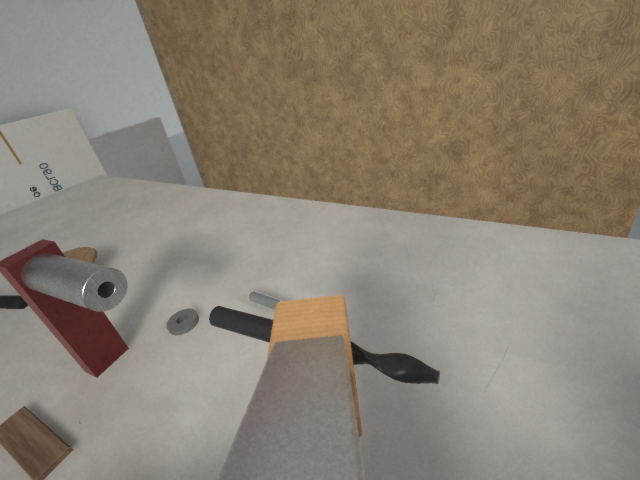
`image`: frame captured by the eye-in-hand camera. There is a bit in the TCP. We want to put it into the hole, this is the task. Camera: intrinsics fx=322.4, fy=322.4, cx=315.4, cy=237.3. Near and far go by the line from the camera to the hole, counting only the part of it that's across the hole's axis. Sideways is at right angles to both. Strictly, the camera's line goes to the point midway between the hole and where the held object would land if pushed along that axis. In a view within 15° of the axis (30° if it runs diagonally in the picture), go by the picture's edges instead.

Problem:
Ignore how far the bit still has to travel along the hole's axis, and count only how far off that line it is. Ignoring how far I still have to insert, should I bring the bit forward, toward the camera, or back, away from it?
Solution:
I should bring it back.
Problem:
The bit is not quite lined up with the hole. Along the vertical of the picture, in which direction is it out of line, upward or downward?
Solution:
Upward
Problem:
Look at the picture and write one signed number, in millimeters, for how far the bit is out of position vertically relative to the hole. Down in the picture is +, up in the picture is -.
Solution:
-1.9 mm
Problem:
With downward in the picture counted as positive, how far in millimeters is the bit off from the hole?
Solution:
-1.9 mm
